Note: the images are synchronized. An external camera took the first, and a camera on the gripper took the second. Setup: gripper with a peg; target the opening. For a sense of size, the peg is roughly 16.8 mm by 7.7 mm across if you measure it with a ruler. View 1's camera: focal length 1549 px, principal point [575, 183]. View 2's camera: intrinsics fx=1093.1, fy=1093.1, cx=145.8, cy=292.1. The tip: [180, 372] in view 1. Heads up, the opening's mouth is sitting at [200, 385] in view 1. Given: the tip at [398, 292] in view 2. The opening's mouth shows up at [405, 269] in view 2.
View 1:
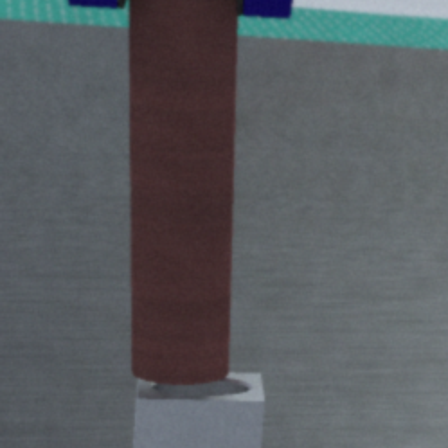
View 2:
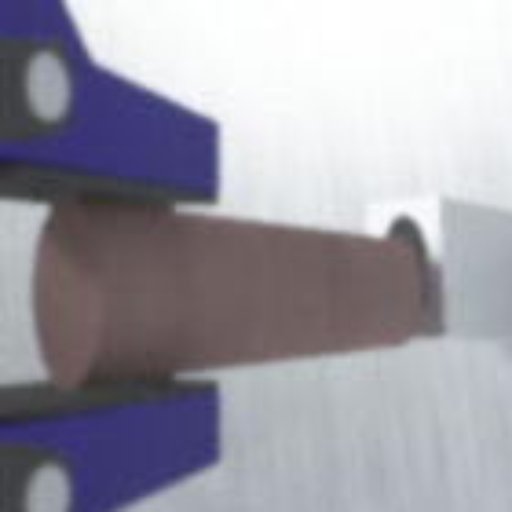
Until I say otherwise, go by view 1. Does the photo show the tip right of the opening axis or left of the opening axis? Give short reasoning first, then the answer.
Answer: Tip at [180, 372], opening at [200, 385]
Gap along the axis ≈ 2.5 mm
Pushed straight in, it lands at [179, 385]
Its miss has a component of 21.3 px left
Scale that way ≈ 5.78 px/mm
Offset = 21.3 / 5.78 = 3.7 mm
Answer: Left

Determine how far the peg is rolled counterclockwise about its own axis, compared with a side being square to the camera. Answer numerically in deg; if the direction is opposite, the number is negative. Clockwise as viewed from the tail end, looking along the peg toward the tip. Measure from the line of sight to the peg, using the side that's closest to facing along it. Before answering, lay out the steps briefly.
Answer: Across its tip, its midline runs from [132, 371] to [227, 373]
Square to the camera, that would run from [132, 373] to [227, 371]
So it's rolled about 4° clockwise
Answer: -4

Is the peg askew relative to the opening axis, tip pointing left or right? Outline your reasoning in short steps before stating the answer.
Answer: Tip at [180, 372]
50 mm back along its center line: [182, 117]
If it were straight, that would be at [200, 97]
The difference has a component of 15.6 px left
At about 6.21 px/mm, that's 15.6 / 6.21 = 2.5 mm
Its tail end leans asin(2.5 / 50) = 3° that way, so its tip points right
Answer: Right

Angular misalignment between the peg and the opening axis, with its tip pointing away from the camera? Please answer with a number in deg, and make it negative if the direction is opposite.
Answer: 12
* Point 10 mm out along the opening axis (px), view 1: [204, 333]
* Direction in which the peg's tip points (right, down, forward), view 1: [-0.12, 0.88, 0.45]
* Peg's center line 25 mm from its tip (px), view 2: [337, 292]
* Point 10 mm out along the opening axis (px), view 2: [370, 265]
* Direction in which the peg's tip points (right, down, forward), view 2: [0.53, 0.00, 0.85]
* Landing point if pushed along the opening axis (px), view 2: [406, 293]

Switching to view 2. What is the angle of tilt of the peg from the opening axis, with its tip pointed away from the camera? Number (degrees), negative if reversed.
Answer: 12

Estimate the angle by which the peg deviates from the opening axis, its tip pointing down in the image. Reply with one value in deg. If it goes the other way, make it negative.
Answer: -1
